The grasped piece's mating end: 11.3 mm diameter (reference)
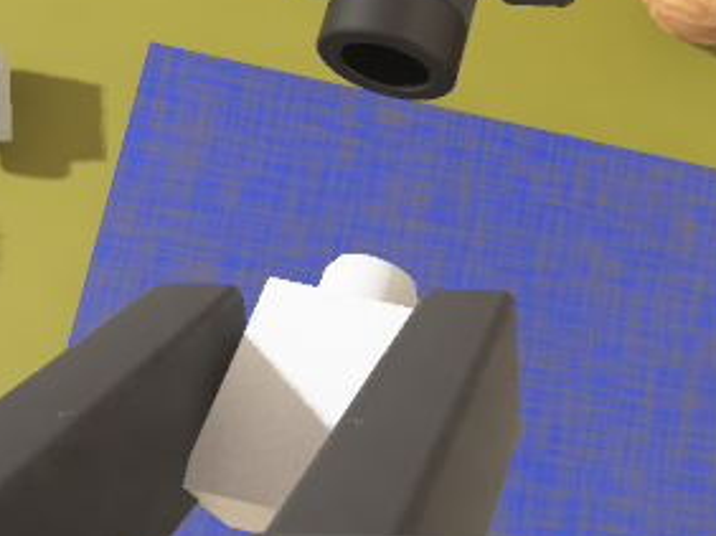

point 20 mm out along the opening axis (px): [346, 208]
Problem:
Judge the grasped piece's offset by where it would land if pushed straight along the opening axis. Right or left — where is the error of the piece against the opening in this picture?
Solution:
Right
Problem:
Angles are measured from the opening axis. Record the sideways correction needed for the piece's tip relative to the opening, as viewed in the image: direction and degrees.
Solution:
Left, 6.2°
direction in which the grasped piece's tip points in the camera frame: [0.24, -0.87, 0.44]
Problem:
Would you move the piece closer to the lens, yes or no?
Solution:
No
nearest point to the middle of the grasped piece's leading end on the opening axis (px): [328, 272]
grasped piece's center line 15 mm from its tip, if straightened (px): [344, 395]
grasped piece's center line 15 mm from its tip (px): [331, 387]
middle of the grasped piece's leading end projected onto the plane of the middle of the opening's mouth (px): [432, 65]
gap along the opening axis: 29 mm
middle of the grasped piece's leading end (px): [376, 274]
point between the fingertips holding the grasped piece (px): [339, 361]
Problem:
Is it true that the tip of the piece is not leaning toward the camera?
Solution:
Yes
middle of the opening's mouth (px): [385, 67]
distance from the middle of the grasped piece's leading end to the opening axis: 7 mm
